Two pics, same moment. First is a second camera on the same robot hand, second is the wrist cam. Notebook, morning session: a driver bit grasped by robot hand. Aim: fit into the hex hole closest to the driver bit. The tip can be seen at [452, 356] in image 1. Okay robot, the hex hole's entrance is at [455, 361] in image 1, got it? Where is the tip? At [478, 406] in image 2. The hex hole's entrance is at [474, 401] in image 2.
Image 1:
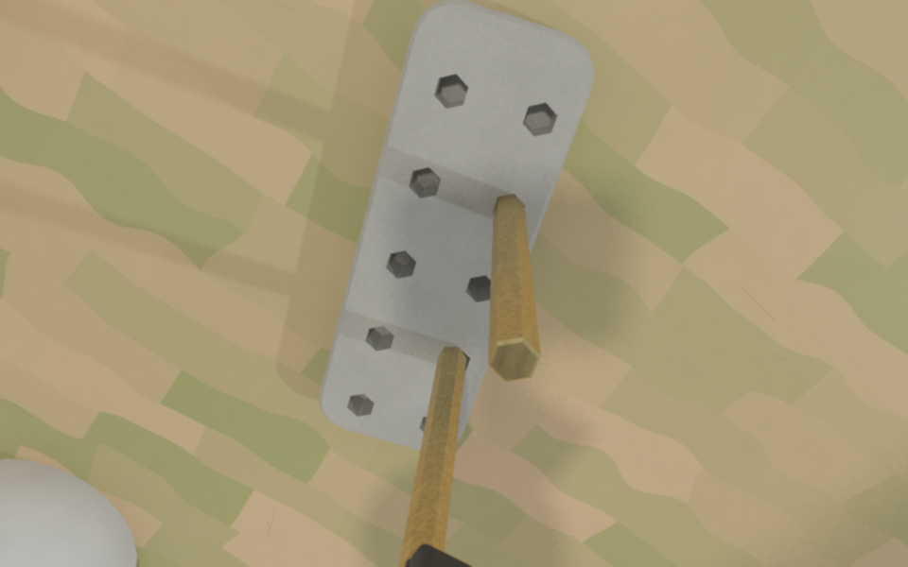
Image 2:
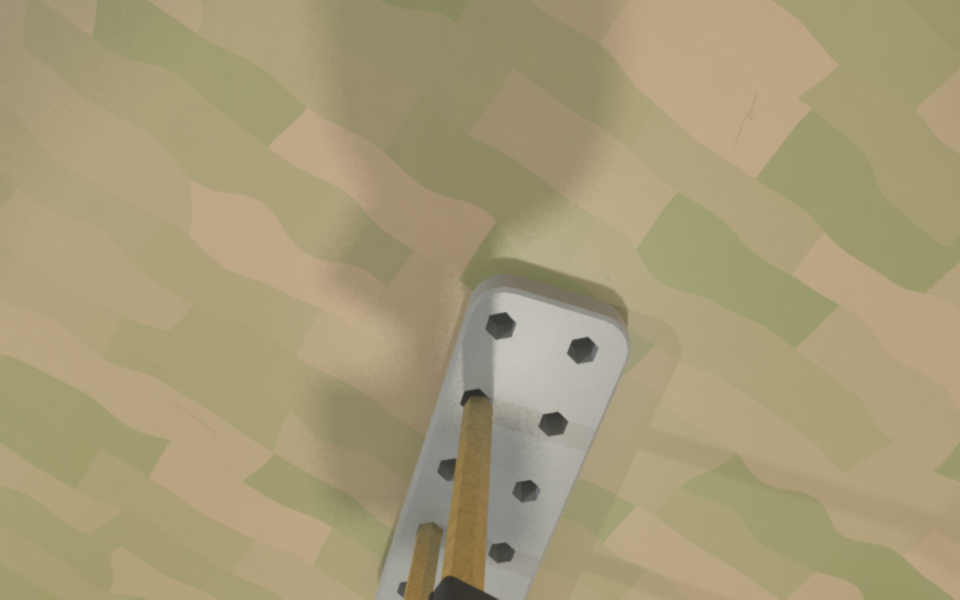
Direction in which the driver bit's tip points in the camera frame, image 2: [0.04, -0.34, 0.94]
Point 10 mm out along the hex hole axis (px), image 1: [453, 380]
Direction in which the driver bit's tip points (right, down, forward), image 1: [0.08, -0.43, 0.90]
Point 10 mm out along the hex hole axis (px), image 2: [472, 421]
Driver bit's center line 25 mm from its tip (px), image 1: [444, 411]
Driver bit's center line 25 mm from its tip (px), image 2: [473, 459]
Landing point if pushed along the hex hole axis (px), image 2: [478, 406]
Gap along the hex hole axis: 0.3 mm
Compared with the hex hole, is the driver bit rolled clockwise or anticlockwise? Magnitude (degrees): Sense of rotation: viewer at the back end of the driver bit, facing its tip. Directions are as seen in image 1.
14 degrees clockwise
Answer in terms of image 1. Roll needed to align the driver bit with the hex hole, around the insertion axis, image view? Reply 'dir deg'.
ccw 14
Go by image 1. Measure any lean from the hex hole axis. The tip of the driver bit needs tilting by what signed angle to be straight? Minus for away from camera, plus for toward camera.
-2°
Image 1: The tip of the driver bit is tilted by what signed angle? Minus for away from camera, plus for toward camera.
+2°
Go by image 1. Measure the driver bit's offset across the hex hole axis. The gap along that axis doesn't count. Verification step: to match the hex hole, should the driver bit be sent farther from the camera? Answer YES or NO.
YES
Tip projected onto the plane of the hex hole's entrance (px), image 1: [452, 356]
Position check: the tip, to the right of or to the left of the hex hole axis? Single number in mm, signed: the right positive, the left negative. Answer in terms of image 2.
+1.1
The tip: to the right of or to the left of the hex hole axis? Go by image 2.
Right
